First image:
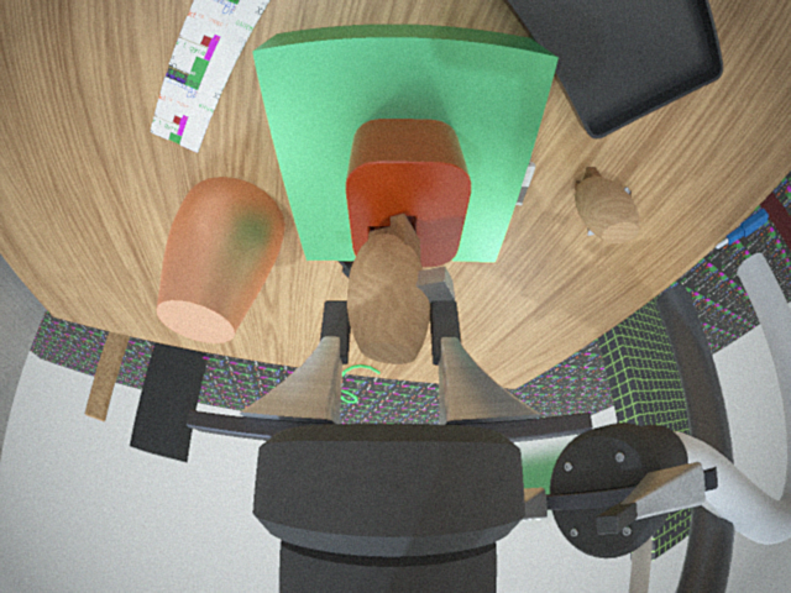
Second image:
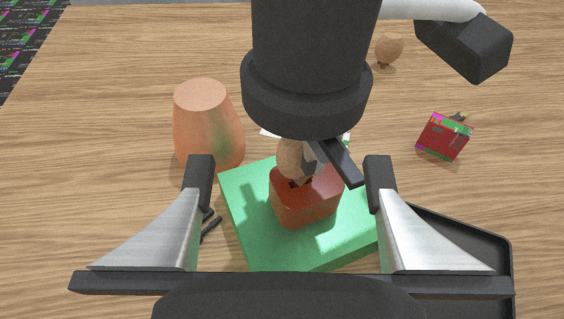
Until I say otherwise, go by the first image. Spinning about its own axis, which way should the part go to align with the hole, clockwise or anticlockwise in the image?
It should go clockwise.

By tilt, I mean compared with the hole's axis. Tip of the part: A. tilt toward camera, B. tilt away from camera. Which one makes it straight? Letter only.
B

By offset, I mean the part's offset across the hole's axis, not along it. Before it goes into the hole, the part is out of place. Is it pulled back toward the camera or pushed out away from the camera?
Pulled back
